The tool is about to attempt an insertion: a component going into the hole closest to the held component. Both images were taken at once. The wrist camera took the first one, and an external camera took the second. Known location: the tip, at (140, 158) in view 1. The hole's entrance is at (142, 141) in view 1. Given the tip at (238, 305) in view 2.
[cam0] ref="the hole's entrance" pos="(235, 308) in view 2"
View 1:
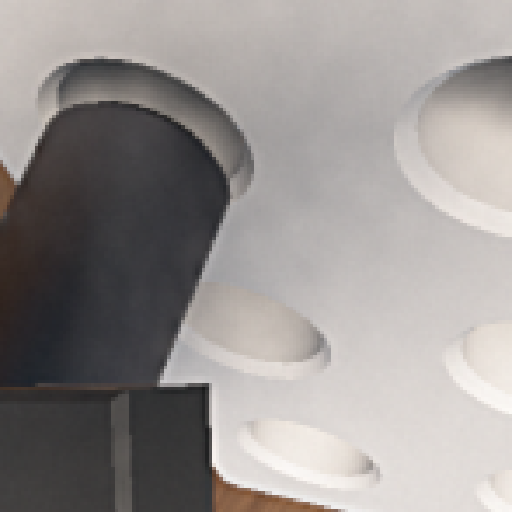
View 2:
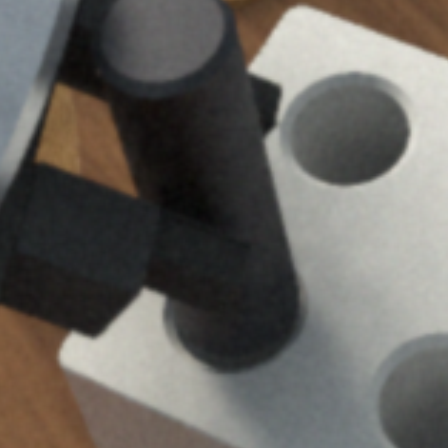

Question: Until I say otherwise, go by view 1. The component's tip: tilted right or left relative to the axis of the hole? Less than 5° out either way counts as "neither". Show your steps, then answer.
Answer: Tip at (140, 158)
30 mm back along its center line: (54, 355)
If it were straight, that would be at (51, 354)
The difference has a component of 3.9 px right
At about 8.29 px/mm, that's 3.9 / 8.29 = 0.5 mm
Its rear end leans asin(0.5 / 30) = 1° that way, so its tip points left
Answer: neither
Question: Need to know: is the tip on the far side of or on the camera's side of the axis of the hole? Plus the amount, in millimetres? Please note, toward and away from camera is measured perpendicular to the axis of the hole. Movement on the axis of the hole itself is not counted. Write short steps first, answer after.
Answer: View 1: tip at (140, 158), hole at (142, 141)
View 2: tip at (238, 305), hole at (235, 308)
Let g be the gap along the axis, d the offset away from view 1's camera, and s the offset to the right in view 1
s ≈ 0.7 mm
In view 1 it looks 2.0 mm out along the axis: 0.84 g + 0.55 d = 2.0
In view 2 it looks 0.4 mm out along the axis: 0.52 g - 0.84 d + 0.12 s = 0.4
Solving: g = 1.9 mm, d = 0.8 mm
Answer: far side, 0.8 mm
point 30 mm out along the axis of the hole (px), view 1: (53, 336)
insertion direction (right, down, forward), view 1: [0.38, -0.86, 0.33]
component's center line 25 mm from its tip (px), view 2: (220, 239)
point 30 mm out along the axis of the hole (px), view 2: (211, 230)
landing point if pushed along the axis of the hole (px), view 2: (239, 309)
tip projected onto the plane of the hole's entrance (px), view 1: (145, 147)
